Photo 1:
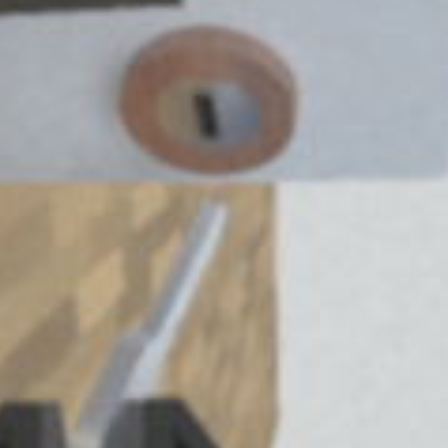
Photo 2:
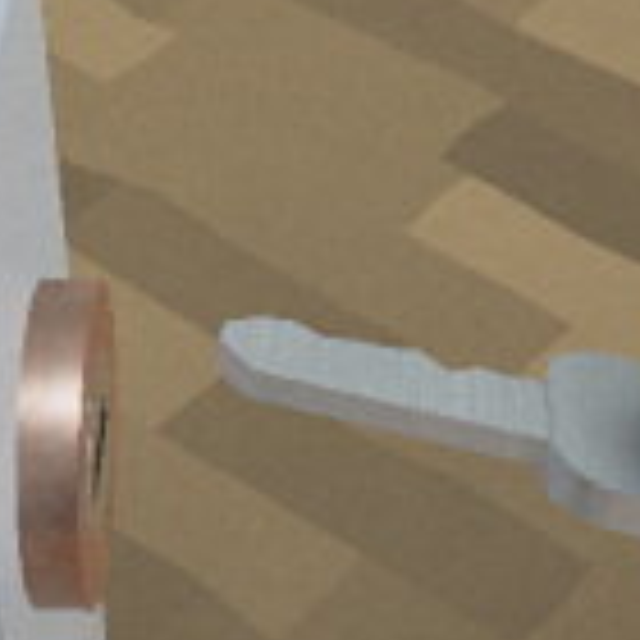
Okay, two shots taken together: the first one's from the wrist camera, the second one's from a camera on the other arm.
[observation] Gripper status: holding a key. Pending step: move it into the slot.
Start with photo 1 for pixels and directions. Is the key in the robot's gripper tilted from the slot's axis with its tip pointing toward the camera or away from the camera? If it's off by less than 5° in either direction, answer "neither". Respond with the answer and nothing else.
neither
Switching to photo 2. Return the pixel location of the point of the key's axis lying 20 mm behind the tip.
(454, 401)
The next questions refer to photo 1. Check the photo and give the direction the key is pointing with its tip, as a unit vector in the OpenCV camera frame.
[0.41, -0.71, 0.58]
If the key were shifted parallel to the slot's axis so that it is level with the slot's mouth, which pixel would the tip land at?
(223, 166)
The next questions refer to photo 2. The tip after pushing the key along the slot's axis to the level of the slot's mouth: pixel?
(111, 341)
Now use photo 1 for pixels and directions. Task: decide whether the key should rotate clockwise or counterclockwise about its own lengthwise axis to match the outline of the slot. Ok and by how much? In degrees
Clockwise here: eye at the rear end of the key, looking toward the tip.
11° counterclockwise
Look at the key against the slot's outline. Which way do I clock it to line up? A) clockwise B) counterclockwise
B
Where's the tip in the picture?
(216, 210)
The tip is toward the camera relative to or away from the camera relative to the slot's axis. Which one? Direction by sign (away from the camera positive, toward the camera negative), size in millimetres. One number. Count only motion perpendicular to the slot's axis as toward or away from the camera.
10
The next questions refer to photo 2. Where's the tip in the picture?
(218, 344)
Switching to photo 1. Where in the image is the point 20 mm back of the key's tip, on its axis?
(166, 314)
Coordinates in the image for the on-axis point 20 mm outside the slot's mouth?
(186, 223)
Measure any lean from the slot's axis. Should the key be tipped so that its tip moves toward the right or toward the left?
Its tip should move toward the left.
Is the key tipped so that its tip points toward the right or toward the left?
Its tip points toward the right.
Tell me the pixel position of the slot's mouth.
(206, 116)
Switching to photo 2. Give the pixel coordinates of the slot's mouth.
(99, 447)
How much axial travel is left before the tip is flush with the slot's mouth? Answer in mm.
9 mm
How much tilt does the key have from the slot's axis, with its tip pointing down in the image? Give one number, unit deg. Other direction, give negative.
-11
